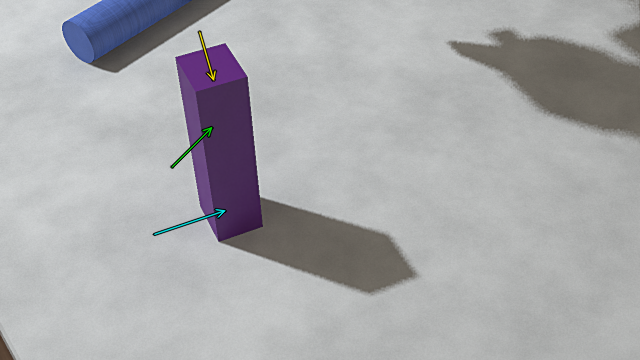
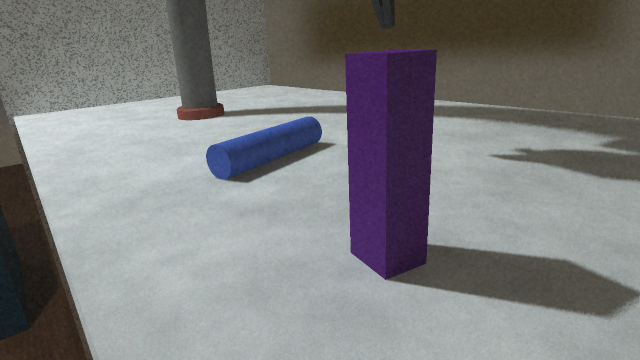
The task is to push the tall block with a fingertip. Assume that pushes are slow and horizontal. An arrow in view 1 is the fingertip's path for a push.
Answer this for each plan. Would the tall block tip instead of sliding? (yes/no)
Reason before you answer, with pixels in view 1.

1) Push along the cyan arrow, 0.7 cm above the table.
Center of mass: [221, 147]
Path: [154, 234] to [224, 210]
The push is 0.7 cm up, and the edge of the base is 1.5 cm past the center of mass.
Tipping takes table friction over about 2.1, and most tables have less.
Answer: no
